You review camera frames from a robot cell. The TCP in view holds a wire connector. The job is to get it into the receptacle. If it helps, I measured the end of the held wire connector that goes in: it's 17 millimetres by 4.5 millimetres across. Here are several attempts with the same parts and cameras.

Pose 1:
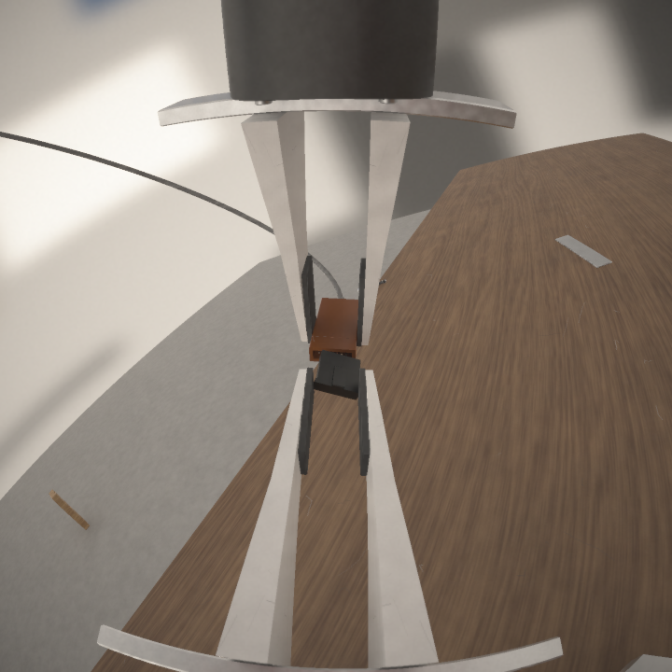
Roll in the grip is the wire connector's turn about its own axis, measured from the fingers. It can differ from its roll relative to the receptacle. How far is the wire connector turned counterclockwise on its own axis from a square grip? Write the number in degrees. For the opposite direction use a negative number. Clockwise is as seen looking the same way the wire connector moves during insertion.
-16.2

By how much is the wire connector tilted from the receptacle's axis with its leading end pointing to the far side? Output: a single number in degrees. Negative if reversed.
-7.6

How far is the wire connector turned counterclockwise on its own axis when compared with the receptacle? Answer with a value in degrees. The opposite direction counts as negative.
-16.8

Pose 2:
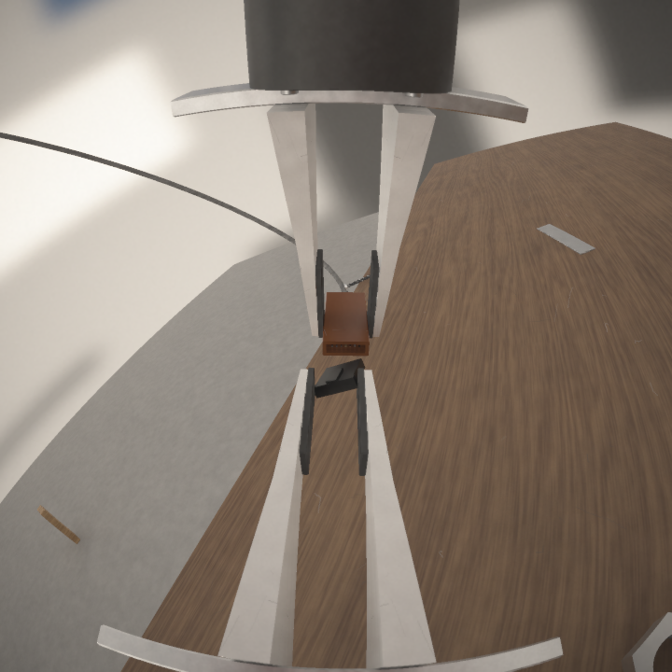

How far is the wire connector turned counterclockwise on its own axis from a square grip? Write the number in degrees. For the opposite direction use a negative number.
+24.7

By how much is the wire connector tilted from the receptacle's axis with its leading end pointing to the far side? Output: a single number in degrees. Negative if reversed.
+14.1

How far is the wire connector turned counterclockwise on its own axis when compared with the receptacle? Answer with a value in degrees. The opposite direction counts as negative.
+26.5

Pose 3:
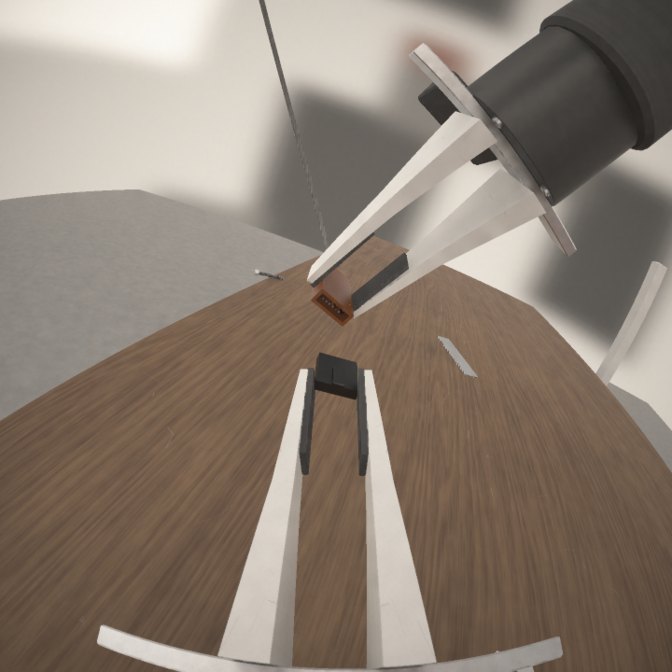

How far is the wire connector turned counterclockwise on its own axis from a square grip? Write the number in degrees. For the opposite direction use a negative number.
-18.8

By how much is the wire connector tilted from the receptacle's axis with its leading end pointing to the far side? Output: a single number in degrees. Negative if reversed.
-4.5

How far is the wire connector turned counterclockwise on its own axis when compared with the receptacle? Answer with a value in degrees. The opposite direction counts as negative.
+25.0

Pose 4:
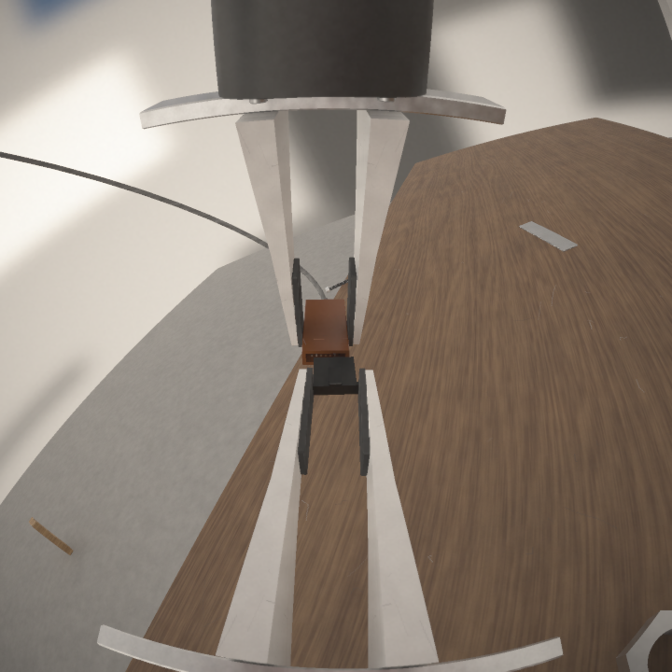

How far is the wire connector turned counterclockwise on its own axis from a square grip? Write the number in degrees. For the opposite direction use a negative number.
0.0

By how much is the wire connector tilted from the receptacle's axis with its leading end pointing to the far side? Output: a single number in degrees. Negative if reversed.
+0.5

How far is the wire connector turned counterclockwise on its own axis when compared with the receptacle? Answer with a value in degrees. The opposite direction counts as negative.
0.0

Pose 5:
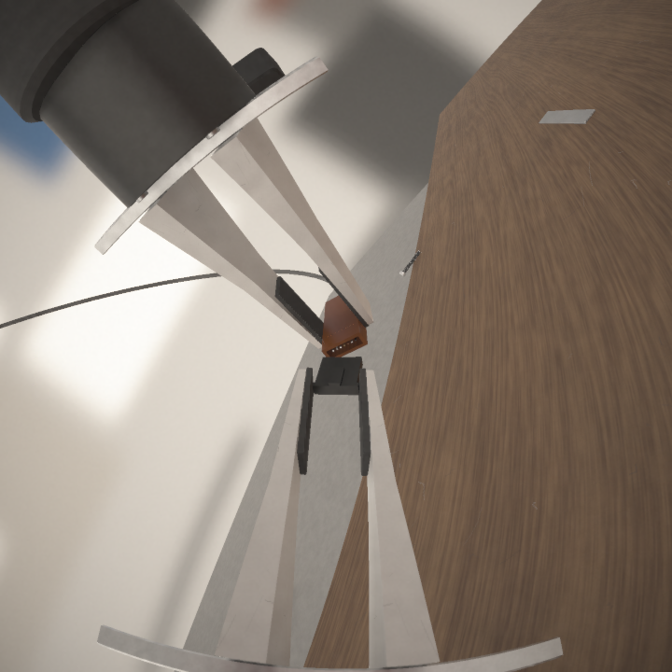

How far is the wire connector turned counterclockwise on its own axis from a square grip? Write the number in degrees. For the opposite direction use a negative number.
+9.6

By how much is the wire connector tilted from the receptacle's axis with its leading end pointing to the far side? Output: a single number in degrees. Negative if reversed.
-1.0

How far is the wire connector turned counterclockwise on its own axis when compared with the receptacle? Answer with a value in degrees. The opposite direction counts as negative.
-23.0
